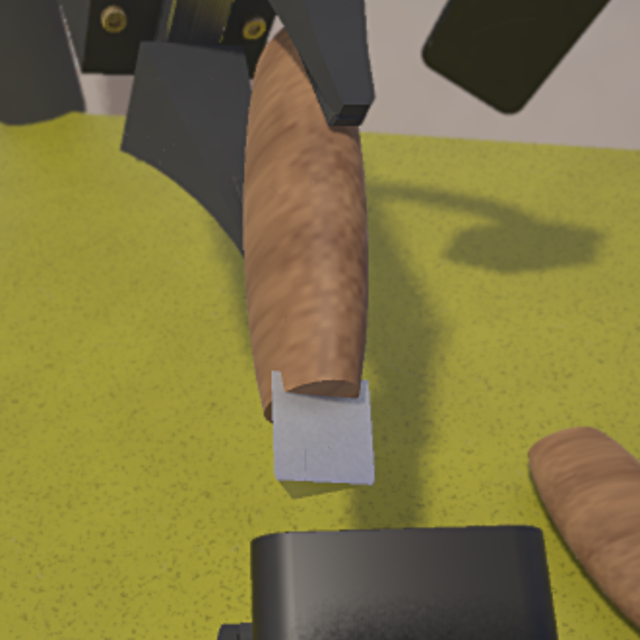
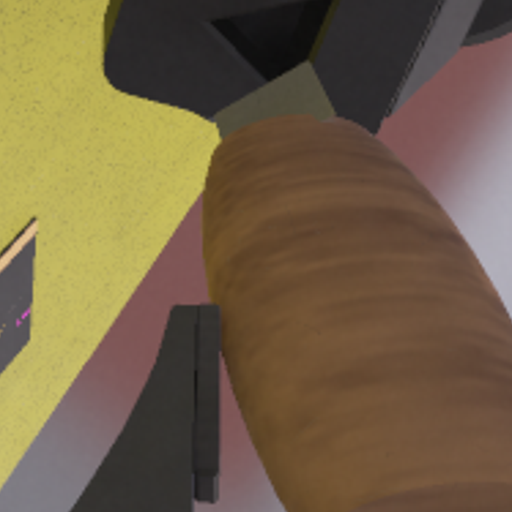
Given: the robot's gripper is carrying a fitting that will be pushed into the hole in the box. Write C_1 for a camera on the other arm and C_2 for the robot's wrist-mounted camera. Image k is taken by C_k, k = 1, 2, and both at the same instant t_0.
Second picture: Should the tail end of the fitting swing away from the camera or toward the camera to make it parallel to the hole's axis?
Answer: toward

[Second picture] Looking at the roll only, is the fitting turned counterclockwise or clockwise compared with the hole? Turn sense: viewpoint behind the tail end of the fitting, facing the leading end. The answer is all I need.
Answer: counterclockwise

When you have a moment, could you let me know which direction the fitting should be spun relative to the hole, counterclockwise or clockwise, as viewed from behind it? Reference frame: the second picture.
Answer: Clockwise

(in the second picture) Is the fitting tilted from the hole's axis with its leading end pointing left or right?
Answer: left

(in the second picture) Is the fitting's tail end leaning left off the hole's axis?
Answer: no

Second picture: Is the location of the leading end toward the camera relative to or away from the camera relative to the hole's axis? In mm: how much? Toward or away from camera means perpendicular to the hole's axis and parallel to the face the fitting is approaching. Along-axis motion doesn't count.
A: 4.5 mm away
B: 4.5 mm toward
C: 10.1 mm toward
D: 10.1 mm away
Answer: A

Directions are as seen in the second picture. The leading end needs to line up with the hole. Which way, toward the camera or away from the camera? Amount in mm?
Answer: toward, 4.5 mm

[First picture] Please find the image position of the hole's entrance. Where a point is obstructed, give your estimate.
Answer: (356, 560)

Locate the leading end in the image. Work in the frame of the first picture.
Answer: (313, 488)

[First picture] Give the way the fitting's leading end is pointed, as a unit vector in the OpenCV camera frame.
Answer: [0.02, 0.97, -0.24]

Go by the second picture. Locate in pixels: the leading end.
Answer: (275, 109)

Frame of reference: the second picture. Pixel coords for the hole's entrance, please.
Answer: (278, 43)

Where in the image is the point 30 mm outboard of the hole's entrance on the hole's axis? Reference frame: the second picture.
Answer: (311, 144)

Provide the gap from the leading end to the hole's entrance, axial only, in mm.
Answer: 10.7 mm

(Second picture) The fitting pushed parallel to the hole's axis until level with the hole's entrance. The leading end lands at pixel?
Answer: (265, 75)

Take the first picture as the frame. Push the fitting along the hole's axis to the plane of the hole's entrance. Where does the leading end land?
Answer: (317, 561)
